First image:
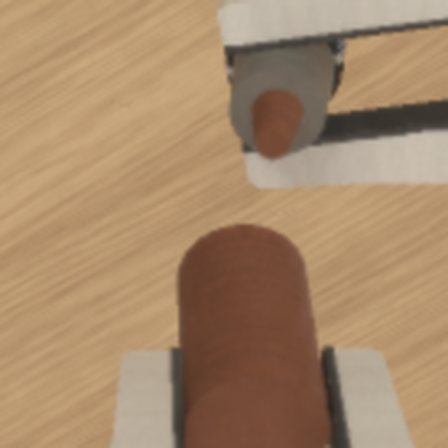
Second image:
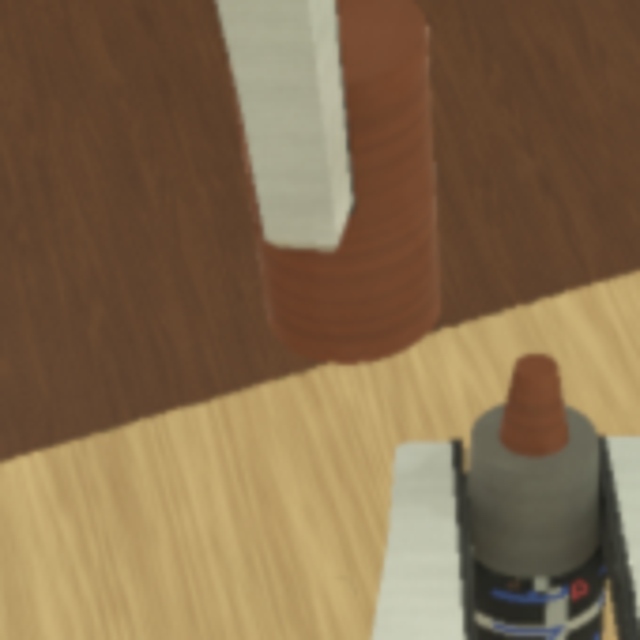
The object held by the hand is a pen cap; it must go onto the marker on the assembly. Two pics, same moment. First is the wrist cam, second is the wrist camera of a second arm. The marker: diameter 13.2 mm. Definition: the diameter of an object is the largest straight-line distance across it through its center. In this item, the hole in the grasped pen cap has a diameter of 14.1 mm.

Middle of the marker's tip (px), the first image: (272, 145)
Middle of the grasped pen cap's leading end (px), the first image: (241, 277)
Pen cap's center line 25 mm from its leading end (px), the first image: (254, 408)
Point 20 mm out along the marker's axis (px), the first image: (258, 238)
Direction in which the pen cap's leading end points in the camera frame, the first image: [-0.02, -0.63, 0.77]
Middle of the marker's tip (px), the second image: (536, 365)
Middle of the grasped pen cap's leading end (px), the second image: (354, 307)
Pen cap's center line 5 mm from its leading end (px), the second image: (350, 265)
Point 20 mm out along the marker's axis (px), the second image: (542, 165)
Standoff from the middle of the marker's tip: 2.8 mm
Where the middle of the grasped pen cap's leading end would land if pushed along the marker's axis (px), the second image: (355, 333)
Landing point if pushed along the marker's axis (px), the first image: (243, 264)

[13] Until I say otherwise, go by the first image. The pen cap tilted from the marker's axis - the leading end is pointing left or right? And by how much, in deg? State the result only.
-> Left, 8.7 deg

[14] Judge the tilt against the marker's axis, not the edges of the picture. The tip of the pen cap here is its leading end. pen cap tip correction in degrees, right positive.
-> 8.7

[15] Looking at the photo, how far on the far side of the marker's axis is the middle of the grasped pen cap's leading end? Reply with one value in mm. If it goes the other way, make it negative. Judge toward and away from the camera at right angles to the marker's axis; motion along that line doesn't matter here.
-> 17.4
